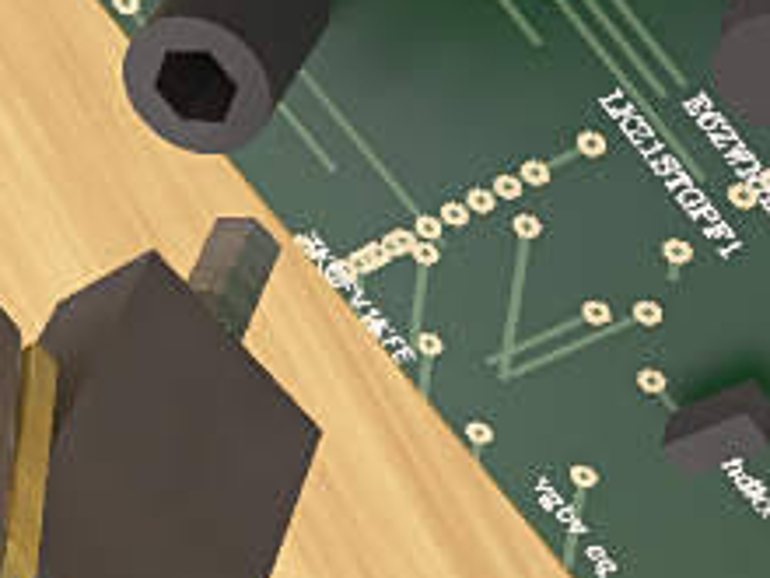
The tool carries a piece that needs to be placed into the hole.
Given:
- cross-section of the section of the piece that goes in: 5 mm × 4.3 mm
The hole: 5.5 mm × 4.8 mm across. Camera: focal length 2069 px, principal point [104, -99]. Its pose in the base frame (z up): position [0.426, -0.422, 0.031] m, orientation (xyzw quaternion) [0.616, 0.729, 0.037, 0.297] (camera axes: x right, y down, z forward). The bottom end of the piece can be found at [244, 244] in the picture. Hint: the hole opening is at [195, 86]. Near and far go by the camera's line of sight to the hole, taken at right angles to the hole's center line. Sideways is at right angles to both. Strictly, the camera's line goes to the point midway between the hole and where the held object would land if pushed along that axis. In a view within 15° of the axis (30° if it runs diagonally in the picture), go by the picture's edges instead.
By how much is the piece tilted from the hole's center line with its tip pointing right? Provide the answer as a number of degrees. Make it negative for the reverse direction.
-4
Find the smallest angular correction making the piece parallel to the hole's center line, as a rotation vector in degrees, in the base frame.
[3, -3, 0]
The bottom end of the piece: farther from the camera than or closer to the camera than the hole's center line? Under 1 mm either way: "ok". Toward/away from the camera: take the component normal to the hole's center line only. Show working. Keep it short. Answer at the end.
Tip at [244, 244], hole at [195, 86]
Gap along the axis ≈ 0.5 mm
Pushed straight in, it lands at [247, 240]
Its miss has a component of 99.5 px farther from the camera
Scale that way ≈ 13.01 px/mm
Offset = 99.5 / 13.01 = 7.6 mm
Final answer: Farther
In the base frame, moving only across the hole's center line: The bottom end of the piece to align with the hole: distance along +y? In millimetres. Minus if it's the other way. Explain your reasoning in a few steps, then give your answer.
Move right ≈ -7.6 mm, along [0.36, 0.93, 0.00]
Move farther from the camera ≈ -7.7 mm, along [0.93, -0.36, 0.00]
y: -7.6 × 0.93 + -7.7 × -0.36 = -4.3 mm
Final answer: -4.3
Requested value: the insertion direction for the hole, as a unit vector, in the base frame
[0.00, 0.00, -1.00]
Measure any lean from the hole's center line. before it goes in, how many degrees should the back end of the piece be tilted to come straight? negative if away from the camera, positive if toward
+2°
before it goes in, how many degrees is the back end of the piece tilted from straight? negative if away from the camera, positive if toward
-2°
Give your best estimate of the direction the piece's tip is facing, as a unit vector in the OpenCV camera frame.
[0.33, -0.48, 0.81]
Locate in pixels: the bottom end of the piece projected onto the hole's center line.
[192, 90]
